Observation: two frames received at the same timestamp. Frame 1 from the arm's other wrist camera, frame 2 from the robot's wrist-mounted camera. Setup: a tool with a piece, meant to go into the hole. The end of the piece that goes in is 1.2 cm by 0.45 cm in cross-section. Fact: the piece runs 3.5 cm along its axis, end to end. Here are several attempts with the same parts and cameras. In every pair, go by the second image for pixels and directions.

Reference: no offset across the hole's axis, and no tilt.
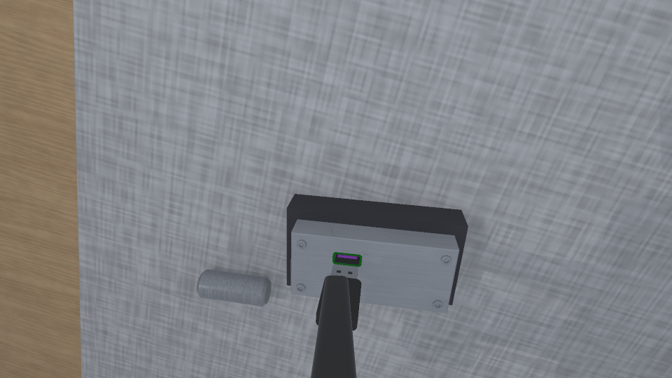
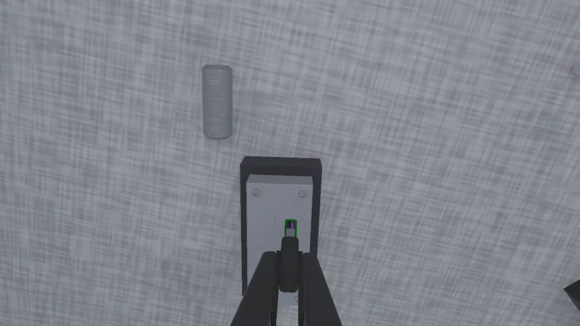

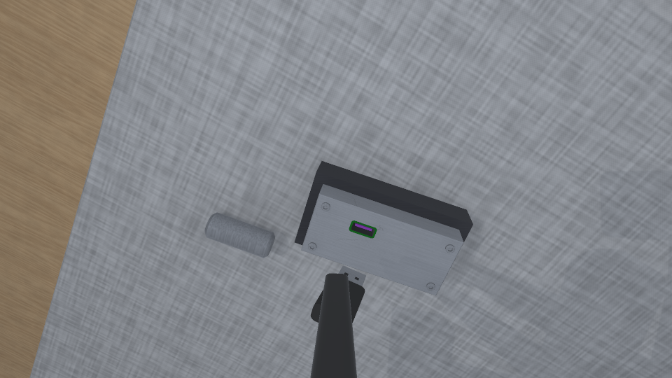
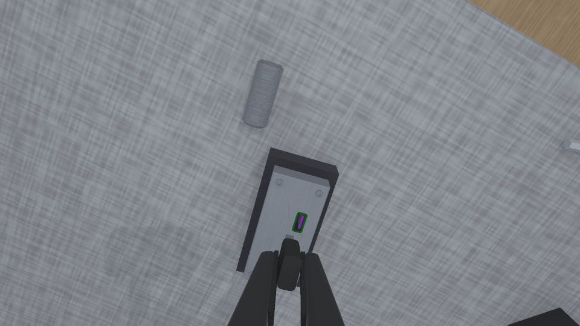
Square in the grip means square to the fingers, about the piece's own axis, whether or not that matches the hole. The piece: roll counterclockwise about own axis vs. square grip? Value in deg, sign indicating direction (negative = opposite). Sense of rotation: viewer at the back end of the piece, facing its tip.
-13
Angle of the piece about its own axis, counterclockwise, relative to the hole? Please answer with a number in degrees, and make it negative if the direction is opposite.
2
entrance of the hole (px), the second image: x=299, y=222
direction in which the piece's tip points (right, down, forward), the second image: [-0.04, -0.11, 0.99]
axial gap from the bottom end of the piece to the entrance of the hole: 31.1 mm

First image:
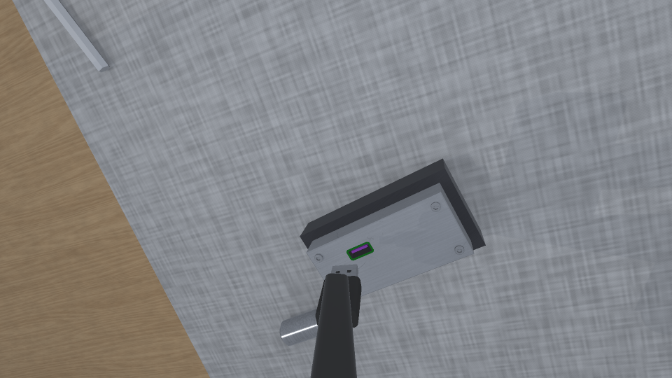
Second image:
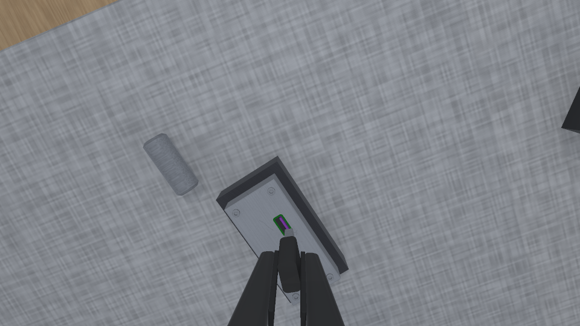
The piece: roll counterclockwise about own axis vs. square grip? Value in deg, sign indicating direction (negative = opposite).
13
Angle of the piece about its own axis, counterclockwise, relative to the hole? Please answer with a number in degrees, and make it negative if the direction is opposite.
-21
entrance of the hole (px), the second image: x=283, y=225
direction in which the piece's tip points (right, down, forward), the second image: [0.02, -0.28, 0.96]
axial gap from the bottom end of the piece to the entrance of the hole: 25.7 mm

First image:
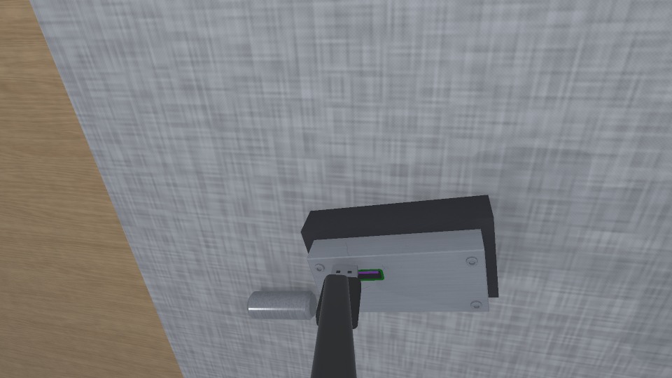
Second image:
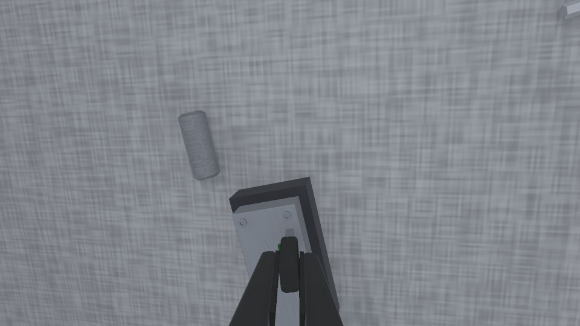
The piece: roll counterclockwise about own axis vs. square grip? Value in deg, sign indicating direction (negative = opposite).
6
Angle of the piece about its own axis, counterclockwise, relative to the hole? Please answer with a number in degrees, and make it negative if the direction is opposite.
-9
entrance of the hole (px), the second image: x=286, y=254
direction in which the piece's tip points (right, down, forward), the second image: [0.02, -0.28, 0.96]
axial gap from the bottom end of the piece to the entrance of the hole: 1.0 mm

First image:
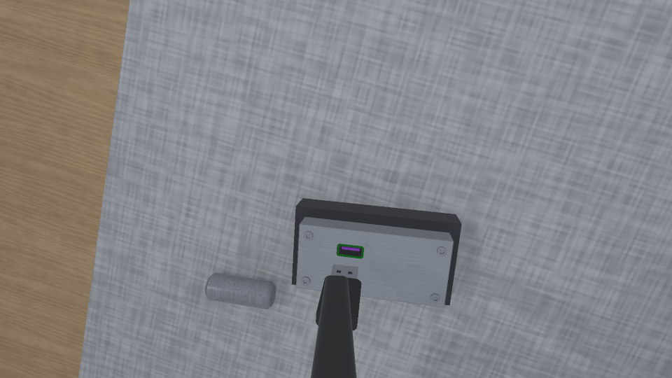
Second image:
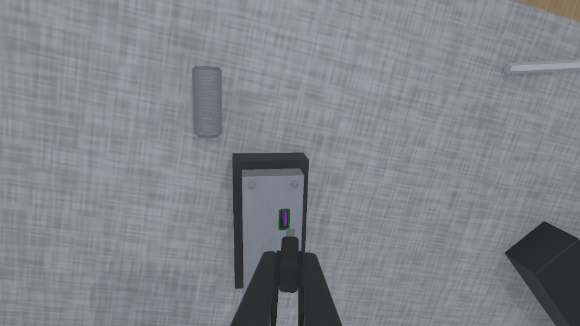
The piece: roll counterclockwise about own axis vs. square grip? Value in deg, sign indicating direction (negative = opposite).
0
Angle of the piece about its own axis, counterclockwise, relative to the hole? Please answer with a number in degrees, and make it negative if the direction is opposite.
0
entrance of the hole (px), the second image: x=284, y=219
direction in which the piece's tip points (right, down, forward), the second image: [0.02, -0.28, 0.96]
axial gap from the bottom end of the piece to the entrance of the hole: 23.3 mm
